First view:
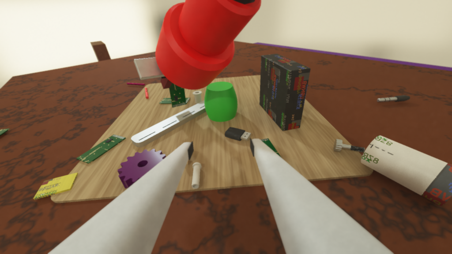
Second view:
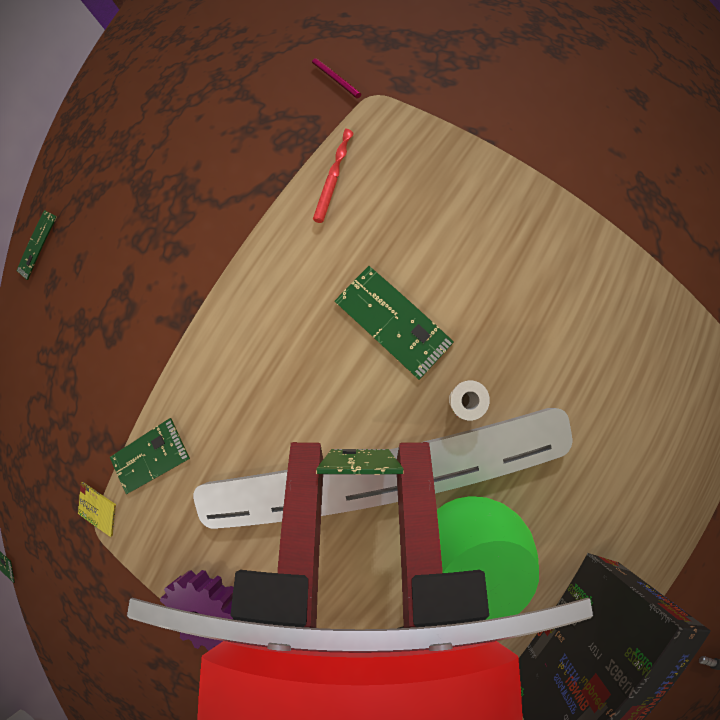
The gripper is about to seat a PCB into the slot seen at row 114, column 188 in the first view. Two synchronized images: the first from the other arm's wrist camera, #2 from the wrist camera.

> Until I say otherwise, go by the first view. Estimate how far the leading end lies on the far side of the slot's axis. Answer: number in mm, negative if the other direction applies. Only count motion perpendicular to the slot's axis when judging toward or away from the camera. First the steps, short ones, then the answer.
The first view: leading end at [179, 105], slot at [188, 114]
The second view: leading end at [360, 450], slot at [372, 493]
Let g be the gap along the axis, d the offset away from the first view's camera, and s the offset to the right in the first view
s ≈ -12.1 mm
In the first view it looks 15.8 mm out along the axis: 0.89 g + 0.46 d + 0.01 s = 15.8
In the second view it looks -16.5 mm out along the axis: 0.27 g - 0.95 d + 0.16 s = -16.5
Solving: g = 8.7 mm, d = 17.8 mm
Answer: 17.8

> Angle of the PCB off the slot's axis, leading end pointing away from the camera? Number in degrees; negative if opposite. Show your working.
If it were straight, the PCB would be seen about 65° from end-on
It's seen about 70° from end-on
Its rear end leans 70 - 65 = 5° farther from the camera, so its leading end points closer to the camera
Answer: -5

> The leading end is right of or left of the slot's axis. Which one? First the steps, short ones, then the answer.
Leading end at [179, 105], slot at [188, 114]
Gap along the axis ≈ 8.7 mm
Pushed straight in, it lands at [180, 110]
Its miss has a component of 7.6 px left
Scale that way ≈ 0.62 px/mm
Offset = 7.6 / 0.62 = 12.3 mm
Answer: left

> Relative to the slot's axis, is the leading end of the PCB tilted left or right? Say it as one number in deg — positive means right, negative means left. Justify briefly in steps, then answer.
Leading end at [179, 105]
30 mm back along its center line: [176, 87]
If it were straight, that would be at [175, 88]
The difference has a component of 1.3 px right
At about 0.66 px/mm, that's 1.3 / 0.66 = 2.0 mm
Its rear end leans asin(2.0 / 30) = 4° that way, so its leading end points left
Answer: -4

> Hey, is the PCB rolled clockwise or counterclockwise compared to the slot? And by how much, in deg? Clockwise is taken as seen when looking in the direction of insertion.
13° clockwise

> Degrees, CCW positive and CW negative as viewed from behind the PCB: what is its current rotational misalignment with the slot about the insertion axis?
-13°

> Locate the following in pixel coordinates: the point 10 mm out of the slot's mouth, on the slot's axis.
[187, 108]

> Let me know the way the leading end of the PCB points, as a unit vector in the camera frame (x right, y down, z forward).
[0.02, 0.89, 0.46]

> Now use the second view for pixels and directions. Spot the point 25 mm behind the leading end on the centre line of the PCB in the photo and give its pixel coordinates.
[360, 458]

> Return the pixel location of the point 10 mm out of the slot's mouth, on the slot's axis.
[371, 499]

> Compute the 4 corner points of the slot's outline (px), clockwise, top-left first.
[345, 496], [399, 485], [400, 490], [346, 500]

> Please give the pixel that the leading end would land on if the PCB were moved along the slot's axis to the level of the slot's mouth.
[361, 447]

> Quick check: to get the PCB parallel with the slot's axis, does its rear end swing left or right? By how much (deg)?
5° left

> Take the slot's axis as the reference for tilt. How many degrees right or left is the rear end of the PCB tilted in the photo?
5° right.

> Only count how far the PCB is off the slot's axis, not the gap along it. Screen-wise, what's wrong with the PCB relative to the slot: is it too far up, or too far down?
It's too far up on the screen.
